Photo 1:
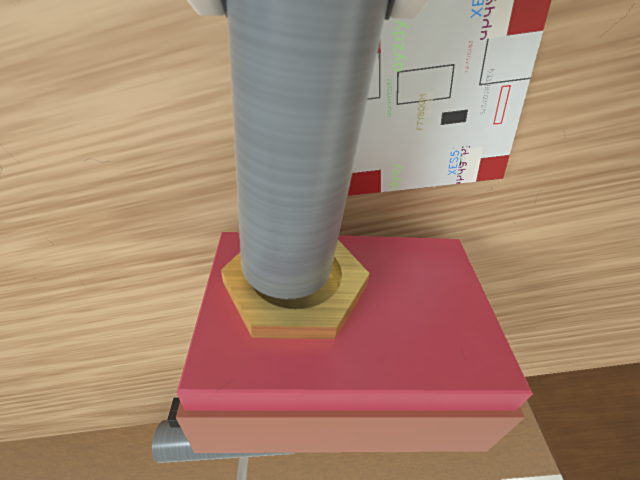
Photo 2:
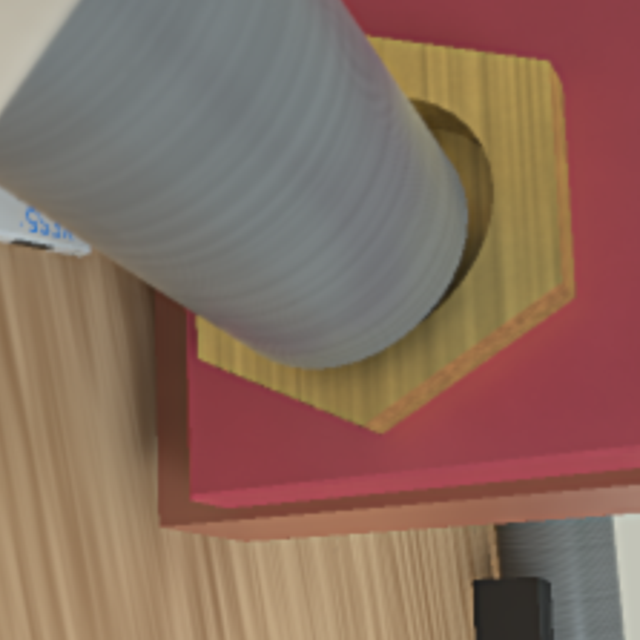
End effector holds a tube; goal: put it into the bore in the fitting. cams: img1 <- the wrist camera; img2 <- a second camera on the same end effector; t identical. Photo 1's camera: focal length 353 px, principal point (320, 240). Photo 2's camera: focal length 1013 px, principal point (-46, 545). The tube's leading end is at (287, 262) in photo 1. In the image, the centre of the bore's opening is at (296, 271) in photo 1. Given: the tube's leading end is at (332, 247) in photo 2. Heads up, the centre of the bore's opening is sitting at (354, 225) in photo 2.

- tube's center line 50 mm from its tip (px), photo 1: (295, 149)
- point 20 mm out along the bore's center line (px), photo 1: (297, 233)
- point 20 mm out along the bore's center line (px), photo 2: (296, 178)
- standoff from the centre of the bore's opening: 3.1 mm
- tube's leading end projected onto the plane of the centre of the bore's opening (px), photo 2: (341, 253)
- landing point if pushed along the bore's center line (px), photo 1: (287, 267)
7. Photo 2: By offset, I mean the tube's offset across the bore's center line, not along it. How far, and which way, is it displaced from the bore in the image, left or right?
2.1 mm left
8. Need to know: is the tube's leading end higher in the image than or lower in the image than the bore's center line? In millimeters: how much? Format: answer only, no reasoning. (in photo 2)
lower, 3.6 mm
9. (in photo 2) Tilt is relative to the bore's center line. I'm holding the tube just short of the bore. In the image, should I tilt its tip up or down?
Up
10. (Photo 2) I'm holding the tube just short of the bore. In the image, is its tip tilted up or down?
Down
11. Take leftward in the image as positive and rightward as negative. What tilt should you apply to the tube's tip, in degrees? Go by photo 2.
-2°
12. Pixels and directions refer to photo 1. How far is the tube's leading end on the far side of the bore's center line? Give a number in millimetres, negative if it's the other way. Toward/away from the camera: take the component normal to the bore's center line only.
2.2
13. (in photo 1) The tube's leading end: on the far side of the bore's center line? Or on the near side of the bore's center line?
far side
